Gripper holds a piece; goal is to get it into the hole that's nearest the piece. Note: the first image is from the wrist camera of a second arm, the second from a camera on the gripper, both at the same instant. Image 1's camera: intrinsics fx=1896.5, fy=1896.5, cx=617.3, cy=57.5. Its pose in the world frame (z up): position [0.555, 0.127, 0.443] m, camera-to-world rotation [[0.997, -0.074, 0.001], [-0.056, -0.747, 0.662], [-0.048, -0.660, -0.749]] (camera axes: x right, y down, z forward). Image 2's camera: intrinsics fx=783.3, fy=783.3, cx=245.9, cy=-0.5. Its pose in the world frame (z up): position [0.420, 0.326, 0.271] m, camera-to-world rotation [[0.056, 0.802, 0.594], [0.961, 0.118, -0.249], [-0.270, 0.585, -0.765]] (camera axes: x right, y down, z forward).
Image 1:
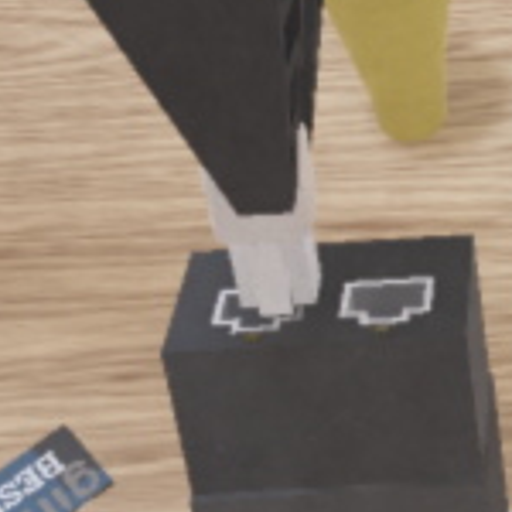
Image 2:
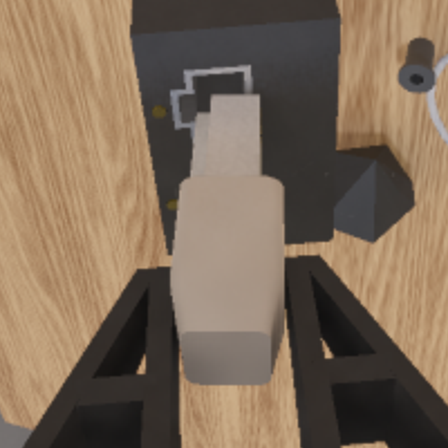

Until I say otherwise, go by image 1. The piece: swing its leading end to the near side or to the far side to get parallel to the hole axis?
near side
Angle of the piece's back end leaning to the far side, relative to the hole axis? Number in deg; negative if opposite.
-6
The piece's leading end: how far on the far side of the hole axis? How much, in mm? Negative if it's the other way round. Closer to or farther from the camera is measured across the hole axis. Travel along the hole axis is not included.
1
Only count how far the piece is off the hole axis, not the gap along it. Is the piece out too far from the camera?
Yes
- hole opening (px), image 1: (260, 305)
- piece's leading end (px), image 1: (281, 292)
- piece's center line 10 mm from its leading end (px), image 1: (272, 243)
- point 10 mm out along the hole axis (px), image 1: (250, 252)
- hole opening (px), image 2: (220, 105)
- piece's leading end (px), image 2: (237, 123)
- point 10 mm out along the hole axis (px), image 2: (224, 160)
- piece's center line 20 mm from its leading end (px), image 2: (231, 245)
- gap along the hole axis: 1 mm
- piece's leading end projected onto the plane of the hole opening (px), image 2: (236, 120)
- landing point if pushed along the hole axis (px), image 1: (282, 296)
